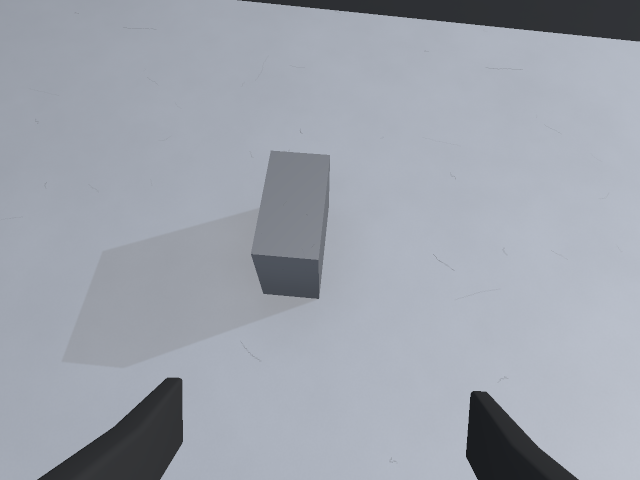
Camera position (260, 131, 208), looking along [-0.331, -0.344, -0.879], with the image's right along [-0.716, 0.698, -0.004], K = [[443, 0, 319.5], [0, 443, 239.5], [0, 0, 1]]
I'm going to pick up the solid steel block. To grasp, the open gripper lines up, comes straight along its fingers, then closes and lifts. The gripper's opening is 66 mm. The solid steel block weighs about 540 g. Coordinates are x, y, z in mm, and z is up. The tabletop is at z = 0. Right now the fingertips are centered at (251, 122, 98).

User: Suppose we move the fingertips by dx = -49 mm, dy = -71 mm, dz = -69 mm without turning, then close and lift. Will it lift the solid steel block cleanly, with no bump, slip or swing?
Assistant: Yes.

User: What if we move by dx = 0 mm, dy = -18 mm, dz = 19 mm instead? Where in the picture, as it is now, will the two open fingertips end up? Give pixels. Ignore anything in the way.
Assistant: (106, 333) and (422, 347)

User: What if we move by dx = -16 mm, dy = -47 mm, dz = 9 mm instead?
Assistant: (117, 226) and (367, 235)

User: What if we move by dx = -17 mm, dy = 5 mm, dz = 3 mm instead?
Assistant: (252, 372) and (537, 385)

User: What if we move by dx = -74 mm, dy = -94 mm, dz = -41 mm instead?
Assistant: (220, 139) and (369, 144)

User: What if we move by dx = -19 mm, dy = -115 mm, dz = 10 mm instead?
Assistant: (9, 85) and (216, 91)

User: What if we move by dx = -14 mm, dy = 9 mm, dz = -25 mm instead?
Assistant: (266, 410) and (498, 420)
